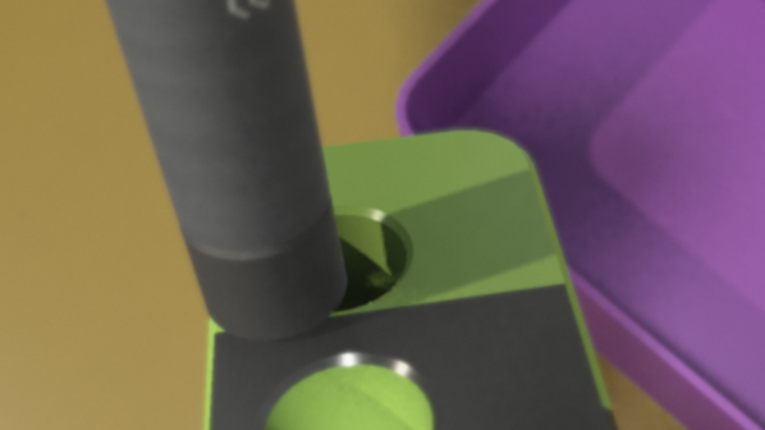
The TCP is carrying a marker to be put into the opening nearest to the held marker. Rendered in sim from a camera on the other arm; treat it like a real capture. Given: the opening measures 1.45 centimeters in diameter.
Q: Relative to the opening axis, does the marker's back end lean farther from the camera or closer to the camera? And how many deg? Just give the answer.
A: 0 degrees
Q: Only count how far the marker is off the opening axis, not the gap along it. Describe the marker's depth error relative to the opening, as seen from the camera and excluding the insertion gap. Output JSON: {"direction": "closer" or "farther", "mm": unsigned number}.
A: {"direction": "closer", "mm": 4}
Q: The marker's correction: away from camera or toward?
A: Away from the camera.
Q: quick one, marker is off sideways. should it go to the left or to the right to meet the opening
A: to the right
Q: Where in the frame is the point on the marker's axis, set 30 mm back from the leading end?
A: [207, 16]
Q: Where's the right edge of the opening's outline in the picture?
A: [404, 241]
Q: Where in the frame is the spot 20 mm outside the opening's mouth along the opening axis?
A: [301, 87]
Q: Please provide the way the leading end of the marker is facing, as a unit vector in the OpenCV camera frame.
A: [0.01, 0.72, 0.70]
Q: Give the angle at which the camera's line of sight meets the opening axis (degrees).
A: 48 degrees
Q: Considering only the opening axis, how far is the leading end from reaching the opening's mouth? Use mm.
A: 0 mm
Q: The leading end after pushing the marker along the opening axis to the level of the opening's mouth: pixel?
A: [278, 296]
